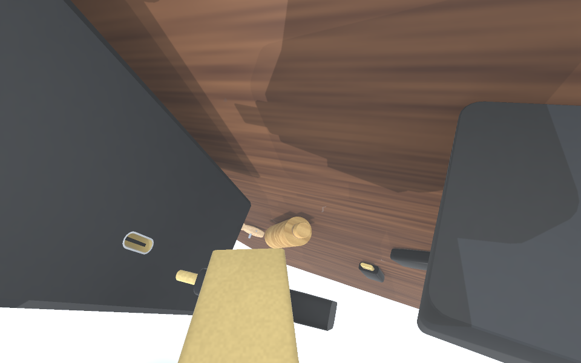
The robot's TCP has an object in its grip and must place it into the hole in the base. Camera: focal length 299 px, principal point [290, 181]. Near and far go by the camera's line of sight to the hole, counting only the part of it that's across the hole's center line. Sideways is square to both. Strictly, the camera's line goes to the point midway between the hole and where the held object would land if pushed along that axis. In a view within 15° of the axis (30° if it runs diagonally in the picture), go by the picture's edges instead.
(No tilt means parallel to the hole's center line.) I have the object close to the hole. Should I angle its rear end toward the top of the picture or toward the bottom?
Bottom

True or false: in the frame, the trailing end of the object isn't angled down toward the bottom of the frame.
True

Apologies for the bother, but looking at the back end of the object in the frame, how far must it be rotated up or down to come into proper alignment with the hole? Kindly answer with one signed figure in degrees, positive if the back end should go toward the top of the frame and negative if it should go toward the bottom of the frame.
-6.2°

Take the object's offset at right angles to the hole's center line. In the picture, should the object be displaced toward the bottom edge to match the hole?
No

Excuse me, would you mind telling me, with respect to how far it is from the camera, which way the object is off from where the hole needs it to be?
Too far from the camera

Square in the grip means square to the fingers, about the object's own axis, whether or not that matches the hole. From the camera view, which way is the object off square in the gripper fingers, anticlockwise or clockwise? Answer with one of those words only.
anticlockwise

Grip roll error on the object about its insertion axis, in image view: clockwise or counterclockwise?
counterclockwise
